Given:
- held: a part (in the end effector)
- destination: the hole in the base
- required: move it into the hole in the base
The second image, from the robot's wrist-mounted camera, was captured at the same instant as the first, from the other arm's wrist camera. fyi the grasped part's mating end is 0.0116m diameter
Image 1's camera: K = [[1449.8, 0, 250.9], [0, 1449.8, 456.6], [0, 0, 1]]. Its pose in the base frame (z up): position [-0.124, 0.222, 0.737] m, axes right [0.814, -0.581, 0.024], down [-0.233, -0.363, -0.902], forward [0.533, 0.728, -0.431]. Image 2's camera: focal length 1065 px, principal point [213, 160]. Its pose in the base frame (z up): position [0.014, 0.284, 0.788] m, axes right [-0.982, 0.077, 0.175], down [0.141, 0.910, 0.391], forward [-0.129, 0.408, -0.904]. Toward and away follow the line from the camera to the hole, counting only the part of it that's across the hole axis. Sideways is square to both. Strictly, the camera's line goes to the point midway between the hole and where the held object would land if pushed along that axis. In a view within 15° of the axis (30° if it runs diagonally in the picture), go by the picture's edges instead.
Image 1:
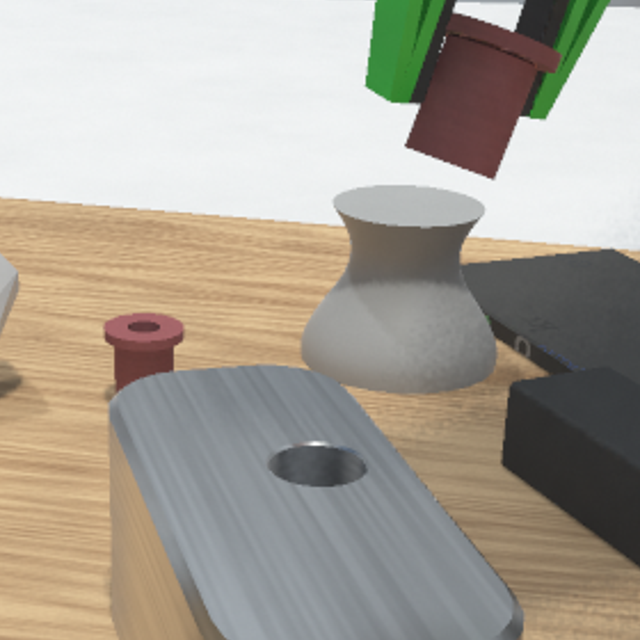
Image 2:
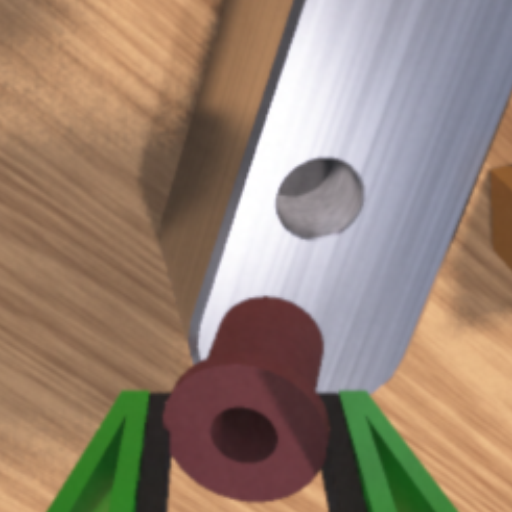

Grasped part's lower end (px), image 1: [449, 163]
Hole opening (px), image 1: [317, 463]
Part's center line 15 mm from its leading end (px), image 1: [496, 42]
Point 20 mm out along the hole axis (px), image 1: [324, 315]
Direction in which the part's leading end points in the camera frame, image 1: [-0.34, 0.91, 0.23]
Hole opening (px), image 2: [320, 199]
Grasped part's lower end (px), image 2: [270, 343]
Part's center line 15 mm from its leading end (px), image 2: [245, 428]
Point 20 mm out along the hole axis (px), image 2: [362, 267]
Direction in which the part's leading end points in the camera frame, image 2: [0.20, -0.38, 0.90]
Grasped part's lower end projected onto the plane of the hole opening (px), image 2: [209, 196]
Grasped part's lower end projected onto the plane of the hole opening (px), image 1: [425, 444]
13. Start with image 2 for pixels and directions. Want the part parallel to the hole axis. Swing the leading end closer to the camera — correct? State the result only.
Yes
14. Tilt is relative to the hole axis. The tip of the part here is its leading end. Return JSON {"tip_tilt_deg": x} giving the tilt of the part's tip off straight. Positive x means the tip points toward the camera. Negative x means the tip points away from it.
{"tip_tilt_deg": -10}
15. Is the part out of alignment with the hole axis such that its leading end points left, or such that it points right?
Right
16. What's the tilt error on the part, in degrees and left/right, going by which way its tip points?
19° right
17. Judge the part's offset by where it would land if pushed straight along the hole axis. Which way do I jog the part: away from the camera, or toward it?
away
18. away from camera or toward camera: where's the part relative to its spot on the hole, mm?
toward camera, 8.5 mm
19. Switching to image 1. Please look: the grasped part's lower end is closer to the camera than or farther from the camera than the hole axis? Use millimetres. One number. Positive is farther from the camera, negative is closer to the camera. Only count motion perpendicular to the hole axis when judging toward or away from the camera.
+8.1
